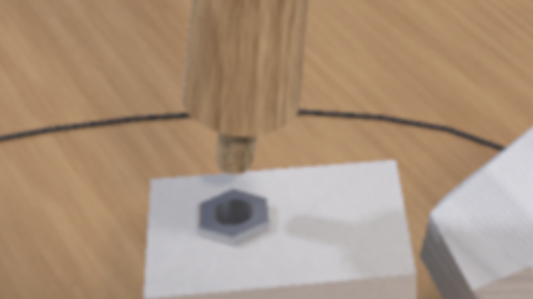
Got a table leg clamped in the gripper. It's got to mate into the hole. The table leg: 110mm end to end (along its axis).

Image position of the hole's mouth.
(233, 212)
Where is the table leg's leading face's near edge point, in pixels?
(235, 175)
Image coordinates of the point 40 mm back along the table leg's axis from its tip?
(249, 16)
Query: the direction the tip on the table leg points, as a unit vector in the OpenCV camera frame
[-0.20, 0.73, 0.65]
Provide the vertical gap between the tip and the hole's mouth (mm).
12.4 mm
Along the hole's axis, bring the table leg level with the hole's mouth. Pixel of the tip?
(239, 207)
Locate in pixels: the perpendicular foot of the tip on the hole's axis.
(228, 167)
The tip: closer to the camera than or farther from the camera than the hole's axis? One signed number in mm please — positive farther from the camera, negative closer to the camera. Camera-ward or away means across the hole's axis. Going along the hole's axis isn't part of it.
+1.4
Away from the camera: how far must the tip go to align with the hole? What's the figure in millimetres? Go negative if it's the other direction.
-1.4
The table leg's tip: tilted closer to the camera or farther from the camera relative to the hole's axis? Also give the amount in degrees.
farther, 8°
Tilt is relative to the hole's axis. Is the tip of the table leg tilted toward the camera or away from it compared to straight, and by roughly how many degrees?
Away from the camera, 8°
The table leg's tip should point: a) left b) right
b
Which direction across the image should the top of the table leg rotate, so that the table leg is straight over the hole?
Left
